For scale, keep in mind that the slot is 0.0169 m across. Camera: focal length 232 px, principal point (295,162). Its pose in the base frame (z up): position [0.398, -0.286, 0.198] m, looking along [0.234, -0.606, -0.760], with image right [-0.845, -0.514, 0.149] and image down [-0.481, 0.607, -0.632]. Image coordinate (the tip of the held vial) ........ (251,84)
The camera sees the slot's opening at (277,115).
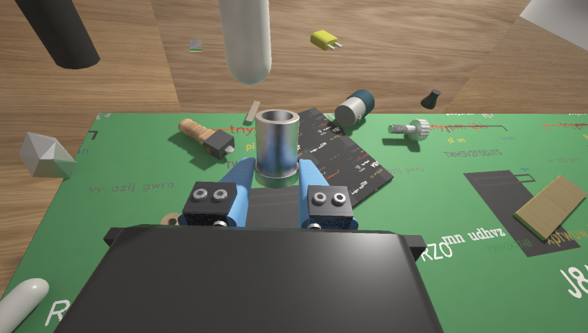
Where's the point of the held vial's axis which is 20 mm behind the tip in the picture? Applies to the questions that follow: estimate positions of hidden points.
(245,23)

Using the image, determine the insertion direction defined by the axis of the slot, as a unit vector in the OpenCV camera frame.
[-0.04, 0.87, 0.50]

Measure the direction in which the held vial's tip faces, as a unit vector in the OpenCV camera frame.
[0.00, 0.87, 0.49]

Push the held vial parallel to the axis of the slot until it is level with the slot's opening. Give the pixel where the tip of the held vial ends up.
(253,134)

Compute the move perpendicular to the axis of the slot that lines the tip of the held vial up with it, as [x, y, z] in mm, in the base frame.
[4.4, -25.6, -8.1]

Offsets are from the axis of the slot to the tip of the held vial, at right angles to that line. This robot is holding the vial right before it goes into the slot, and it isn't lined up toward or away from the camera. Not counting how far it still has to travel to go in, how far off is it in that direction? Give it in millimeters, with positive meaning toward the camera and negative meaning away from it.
+24.8 mm

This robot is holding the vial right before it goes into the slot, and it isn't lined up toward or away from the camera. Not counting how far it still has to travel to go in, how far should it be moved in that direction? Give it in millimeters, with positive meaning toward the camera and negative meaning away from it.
-24.8 mm

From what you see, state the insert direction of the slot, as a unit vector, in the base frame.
[-0.26, 0.25, -0.93]

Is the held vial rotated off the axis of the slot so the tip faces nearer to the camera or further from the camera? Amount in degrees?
0 degrees

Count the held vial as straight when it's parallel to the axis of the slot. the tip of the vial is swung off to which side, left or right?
right

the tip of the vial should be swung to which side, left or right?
left

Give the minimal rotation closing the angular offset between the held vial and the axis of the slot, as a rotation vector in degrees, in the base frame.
[1, -2, -1]
